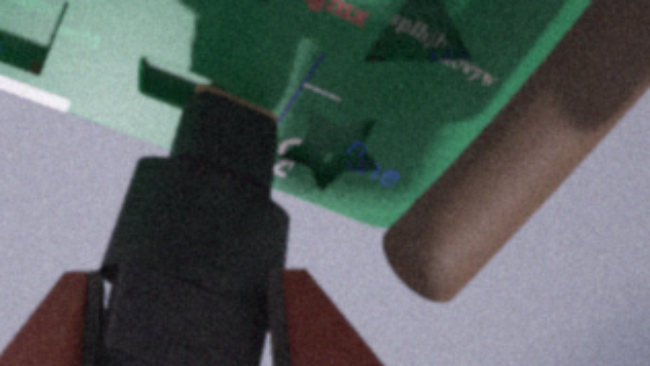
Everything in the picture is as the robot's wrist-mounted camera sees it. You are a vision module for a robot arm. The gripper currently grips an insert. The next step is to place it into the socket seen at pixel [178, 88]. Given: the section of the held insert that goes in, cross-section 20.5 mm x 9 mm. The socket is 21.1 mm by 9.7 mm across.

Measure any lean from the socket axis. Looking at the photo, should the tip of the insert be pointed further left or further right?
It should be pointed further left.
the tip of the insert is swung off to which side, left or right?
right
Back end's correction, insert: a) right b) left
a
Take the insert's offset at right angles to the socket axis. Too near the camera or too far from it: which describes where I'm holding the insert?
Too far from it.
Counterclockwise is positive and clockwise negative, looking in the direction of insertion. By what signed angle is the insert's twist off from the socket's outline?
+4°
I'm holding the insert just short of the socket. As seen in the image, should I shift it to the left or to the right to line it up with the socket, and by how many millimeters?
To the left, 12.8 mm
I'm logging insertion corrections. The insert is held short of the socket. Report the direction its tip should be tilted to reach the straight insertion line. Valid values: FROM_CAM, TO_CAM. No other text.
TO_CAM
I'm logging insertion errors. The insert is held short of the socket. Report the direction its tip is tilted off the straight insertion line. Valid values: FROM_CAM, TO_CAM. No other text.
FROM_CAM
